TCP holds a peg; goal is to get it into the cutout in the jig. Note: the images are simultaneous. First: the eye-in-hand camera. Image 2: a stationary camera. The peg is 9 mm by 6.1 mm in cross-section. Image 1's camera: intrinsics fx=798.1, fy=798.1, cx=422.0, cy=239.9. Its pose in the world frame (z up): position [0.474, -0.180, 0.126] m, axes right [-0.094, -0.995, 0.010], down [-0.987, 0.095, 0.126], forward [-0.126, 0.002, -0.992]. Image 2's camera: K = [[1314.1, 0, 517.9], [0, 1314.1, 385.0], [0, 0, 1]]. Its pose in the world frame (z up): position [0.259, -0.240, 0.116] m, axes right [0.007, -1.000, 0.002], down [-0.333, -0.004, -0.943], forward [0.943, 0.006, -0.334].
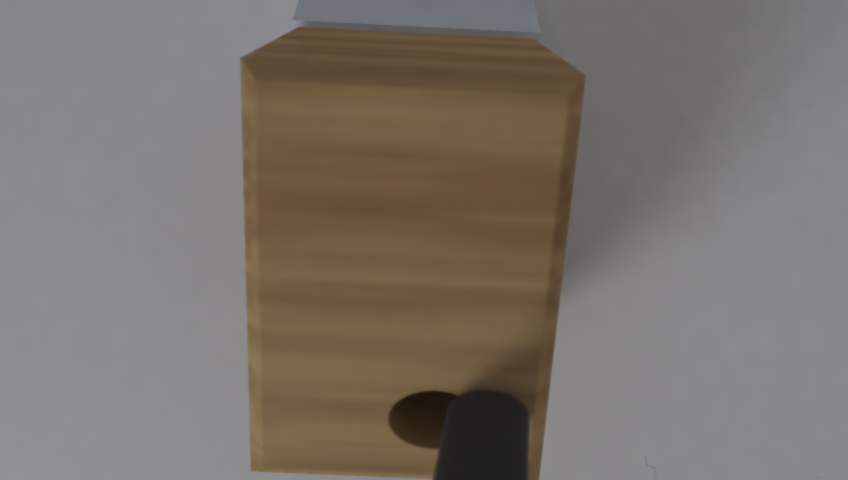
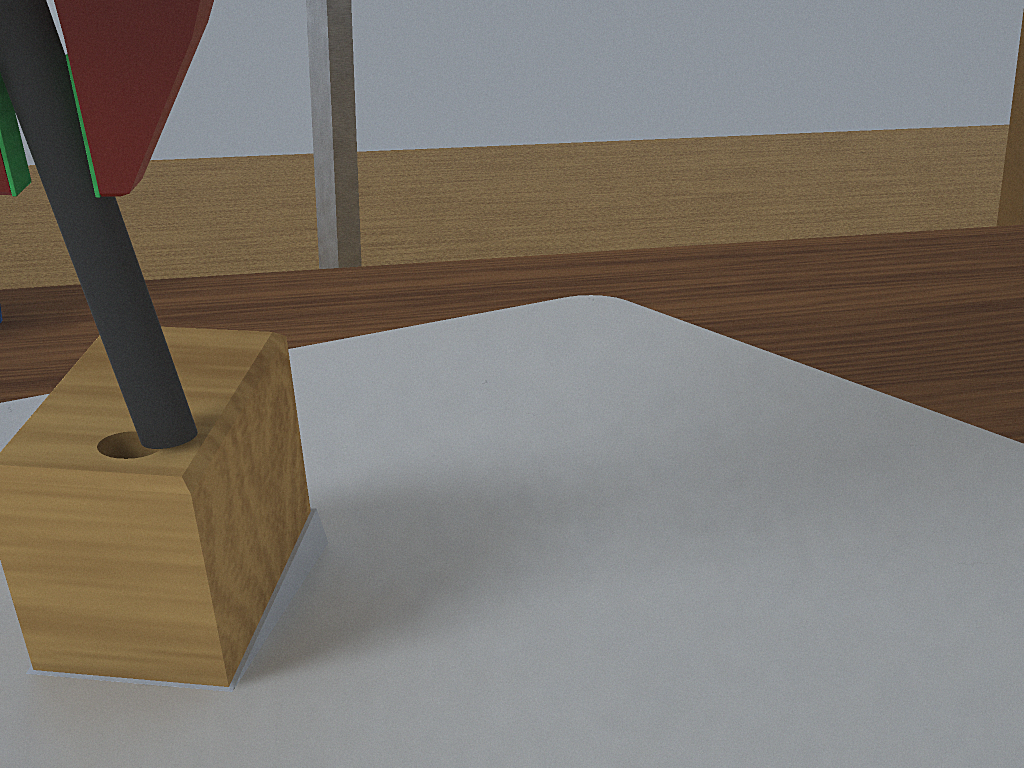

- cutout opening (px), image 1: (434, 420)
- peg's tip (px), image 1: (488, 414)
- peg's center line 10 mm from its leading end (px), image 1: (481, 469)
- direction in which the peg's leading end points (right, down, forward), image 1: [0.14, -0.33, 0.93]
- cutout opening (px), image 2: (130, 444)
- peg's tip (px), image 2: (169, 437)
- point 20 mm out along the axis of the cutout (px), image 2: (105, 329)
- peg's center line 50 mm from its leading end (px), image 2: (55, 125)
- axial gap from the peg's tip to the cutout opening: 0.8 mm
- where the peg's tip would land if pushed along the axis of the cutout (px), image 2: (170, 441)
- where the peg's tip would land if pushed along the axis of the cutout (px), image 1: (487, 410)

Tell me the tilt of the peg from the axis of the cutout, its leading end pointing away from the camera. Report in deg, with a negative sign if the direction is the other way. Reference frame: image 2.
-3

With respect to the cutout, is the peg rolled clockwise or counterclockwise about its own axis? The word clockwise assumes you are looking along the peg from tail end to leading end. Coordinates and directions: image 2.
counterclockwise

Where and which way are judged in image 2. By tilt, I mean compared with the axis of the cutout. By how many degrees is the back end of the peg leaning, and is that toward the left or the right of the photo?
7°, toward the left.

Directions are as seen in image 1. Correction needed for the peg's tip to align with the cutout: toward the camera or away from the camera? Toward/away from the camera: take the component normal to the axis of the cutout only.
away

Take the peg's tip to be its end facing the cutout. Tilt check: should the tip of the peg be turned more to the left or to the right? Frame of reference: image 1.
left
